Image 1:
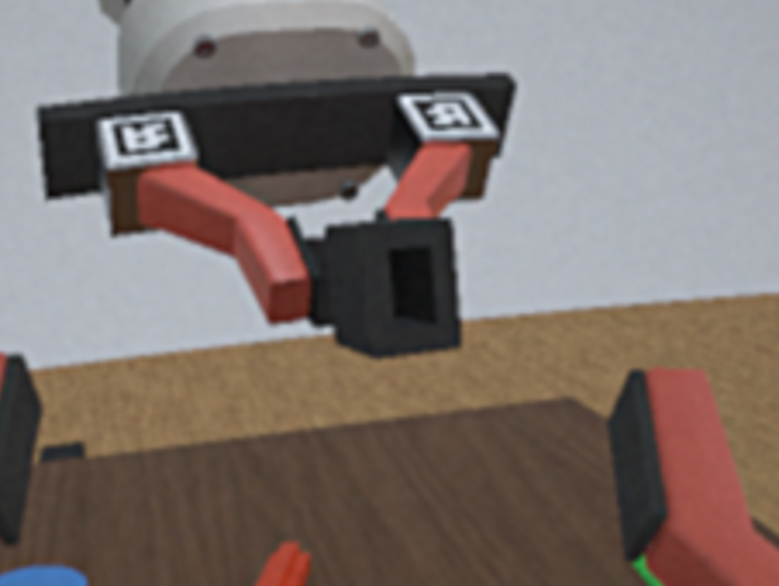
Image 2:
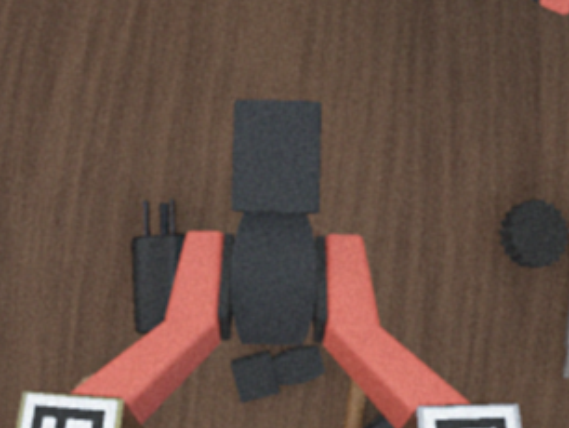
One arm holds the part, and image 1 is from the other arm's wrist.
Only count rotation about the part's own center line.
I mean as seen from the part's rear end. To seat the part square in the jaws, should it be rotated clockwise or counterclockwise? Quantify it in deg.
0.0 degrees
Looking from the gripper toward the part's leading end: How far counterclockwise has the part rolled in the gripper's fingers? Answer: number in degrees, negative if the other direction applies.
0.0
